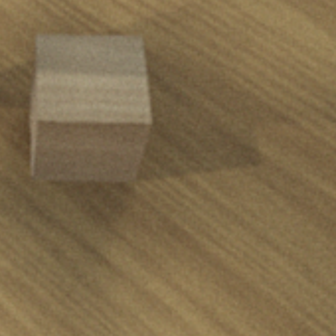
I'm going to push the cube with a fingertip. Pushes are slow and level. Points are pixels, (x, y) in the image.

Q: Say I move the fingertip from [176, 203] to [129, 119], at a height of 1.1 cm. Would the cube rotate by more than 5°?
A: Yes
